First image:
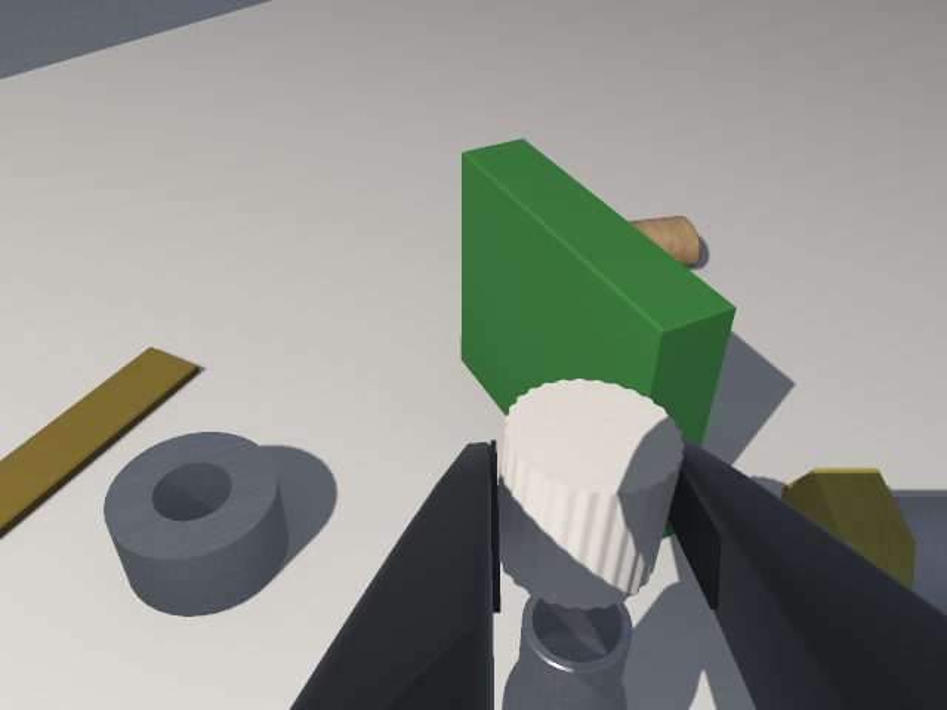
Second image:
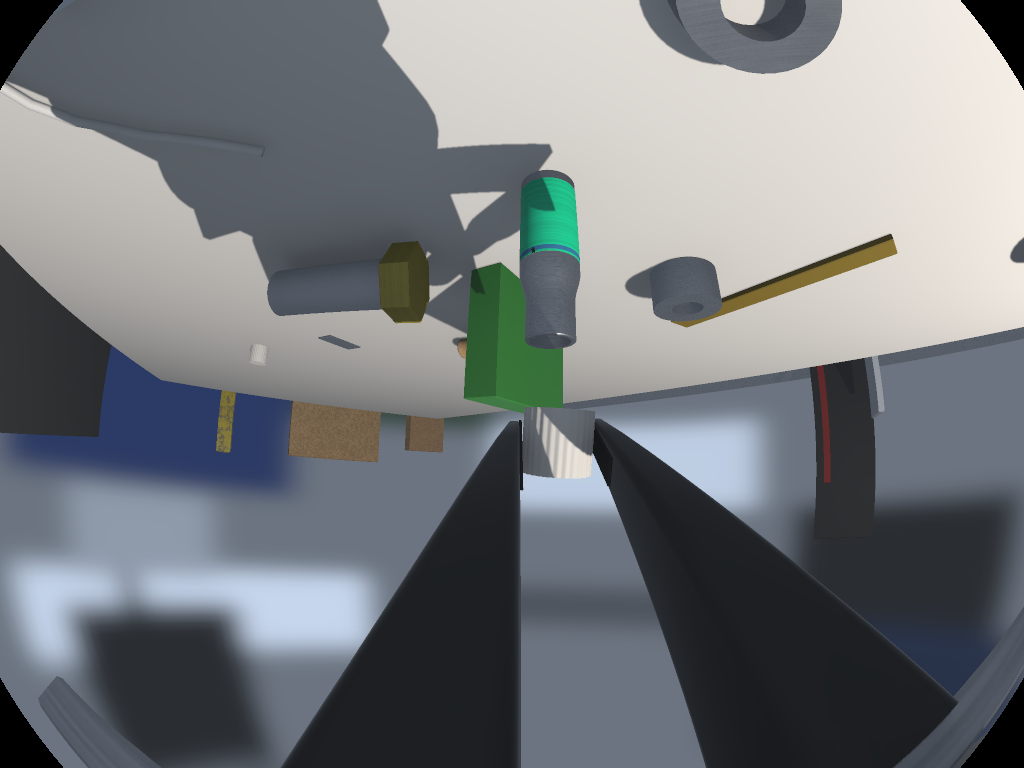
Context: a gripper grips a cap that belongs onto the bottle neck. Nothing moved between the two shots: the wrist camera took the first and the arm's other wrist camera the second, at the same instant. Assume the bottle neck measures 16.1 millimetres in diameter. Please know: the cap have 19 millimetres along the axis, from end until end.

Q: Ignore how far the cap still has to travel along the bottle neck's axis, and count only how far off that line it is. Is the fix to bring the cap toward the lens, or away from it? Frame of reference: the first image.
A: Away from the lens, 3.4 mm.
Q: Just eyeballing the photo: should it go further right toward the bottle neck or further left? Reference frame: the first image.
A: It should go further right.
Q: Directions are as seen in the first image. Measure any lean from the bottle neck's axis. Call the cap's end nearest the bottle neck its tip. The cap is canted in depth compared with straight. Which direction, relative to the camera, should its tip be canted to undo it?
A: Away from the camera
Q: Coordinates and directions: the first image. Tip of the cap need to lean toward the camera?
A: No
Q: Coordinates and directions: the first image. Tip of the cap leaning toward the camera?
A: Yes
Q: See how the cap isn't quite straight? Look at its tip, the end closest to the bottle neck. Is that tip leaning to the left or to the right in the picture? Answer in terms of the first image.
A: Left
